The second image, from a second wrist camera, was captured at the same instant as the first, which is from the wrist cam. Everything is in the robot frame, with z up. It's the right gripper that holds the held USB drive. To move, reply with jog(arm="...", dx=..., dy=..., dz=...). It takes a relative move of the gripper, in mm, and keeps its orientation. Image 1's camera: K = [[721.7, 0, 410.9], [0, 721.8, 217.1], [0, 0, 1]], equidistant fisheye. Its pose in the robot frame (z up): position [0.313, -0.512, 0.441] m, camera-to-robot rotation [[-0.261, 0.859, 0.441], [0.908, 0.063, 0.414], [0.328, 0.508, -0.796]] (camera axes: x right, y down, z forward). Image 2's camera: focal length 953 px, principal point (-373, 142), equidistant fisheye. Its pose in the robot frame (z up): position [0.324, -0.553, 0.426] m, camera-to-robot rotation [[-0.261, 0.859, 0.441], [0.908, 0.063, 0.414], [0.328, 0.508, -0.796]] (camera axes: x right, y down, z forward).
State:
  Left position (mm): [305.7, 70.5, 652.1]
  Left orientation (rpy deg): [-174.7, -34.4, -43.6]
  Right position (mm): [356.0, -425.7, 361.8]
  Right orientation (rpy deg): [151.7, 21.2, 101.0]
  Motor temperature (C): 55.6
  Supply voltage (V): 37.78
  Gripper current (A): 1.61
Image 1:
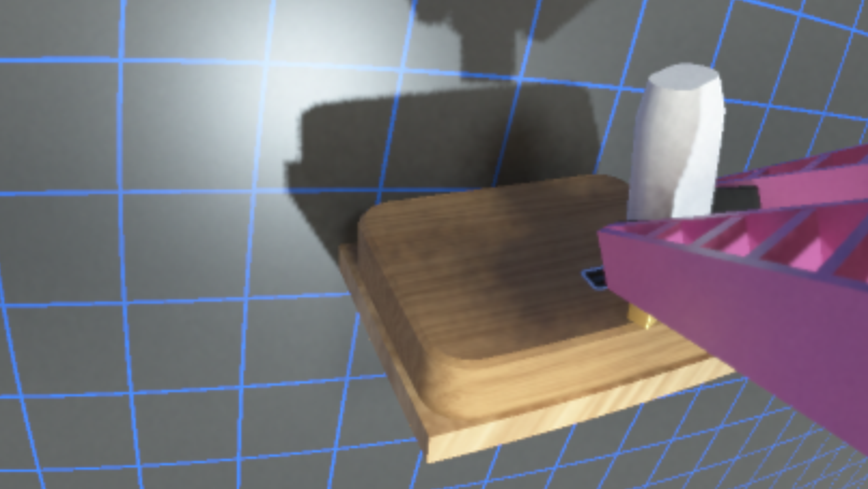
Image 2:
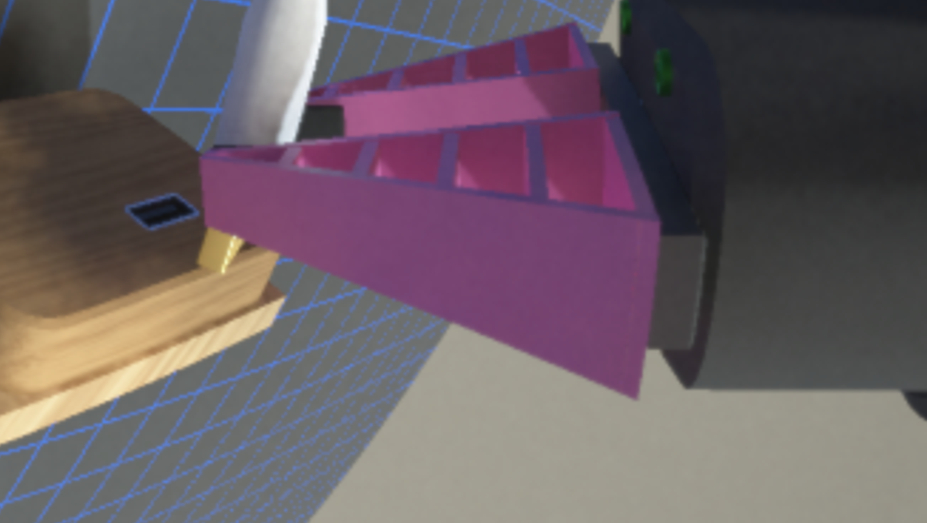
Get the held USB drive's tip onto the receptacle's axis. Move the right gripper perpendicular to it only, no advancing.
jog(arm="right", dx=-0.1, dy=0.6, dz=-13.5)
